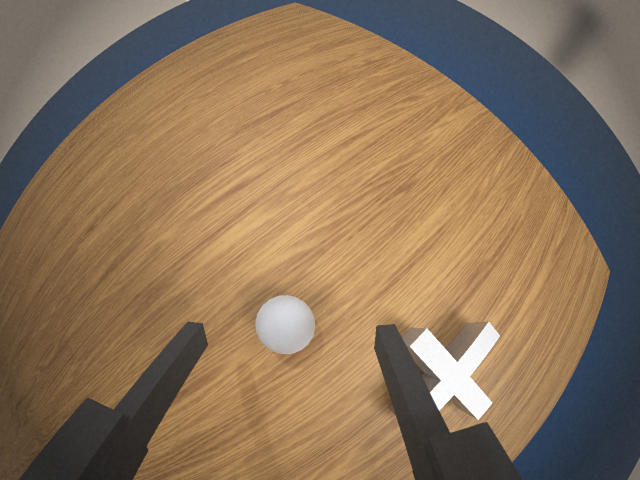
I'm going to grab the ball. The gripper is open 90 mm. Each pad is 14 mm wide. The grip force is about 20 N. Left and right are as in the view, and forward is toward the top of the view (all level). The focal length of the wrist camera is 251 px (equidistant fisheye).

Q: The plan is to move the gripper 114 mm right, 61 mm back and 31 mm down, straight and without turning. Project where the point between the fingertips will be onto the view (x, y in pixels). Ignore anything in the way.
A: (458, 406)

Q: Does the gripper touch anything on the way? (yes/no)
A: yes
